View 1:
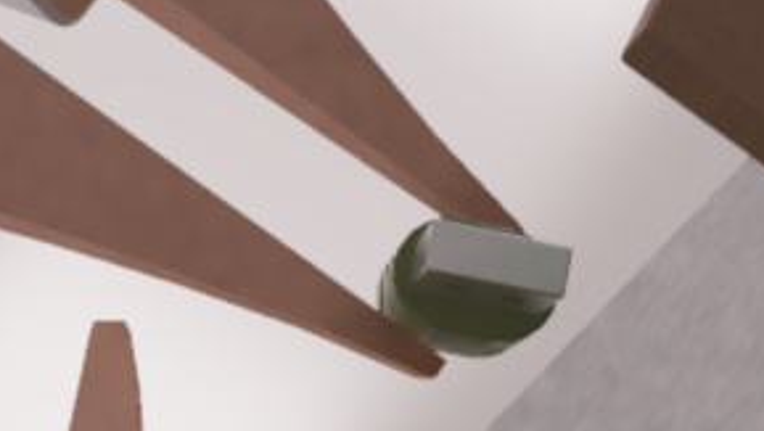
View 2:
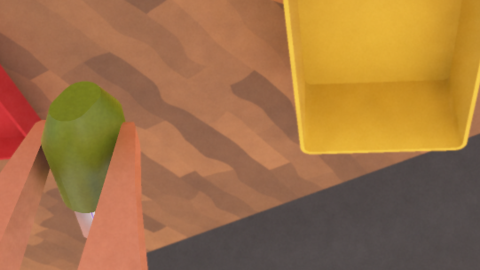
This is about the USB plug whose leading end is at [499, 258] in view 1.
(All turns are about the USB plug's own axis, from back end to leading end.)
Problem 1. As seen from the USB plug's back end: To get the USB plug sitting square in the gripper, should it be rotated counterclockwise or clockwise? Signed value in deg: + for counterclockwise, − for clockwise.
+23.1
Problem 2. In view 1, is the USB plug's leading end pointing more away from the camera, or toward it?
toward
